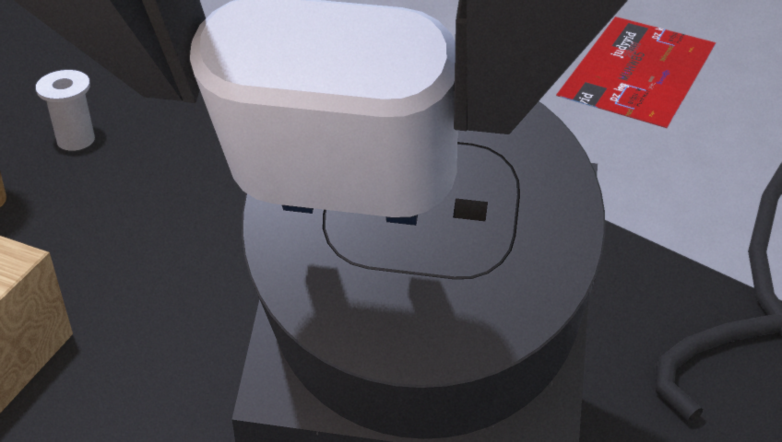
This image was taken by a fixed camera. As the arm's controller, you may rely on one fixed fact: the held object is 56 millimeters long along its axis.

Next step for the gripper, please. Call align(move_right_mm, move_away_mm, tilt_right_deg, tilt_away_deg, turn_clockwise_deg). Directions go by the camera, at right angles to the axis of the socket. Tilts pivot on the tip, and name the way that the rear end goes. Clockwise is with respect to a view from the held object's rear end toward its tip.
align(15.4, 6.3, 0, 0, 0)
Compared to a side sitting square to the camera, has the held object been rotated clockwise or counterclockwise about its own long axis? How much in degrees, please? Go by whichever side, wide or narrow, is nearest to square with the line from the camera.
19° clockwise
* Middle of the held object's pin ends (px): (351, 210)
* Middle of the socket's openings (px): (421, 204)
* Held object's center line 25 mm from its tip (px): (340, 148)
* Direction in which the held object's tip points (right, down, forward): [0.05, 0.46, 0.89]
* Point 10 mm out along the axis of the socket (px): (420, 182)
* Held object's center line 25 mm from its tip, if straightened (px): (340, 148)
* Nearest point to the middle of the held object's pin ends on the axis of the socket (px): (420, 177)
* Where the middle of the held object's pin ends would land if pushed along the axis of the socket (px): (355, 236)
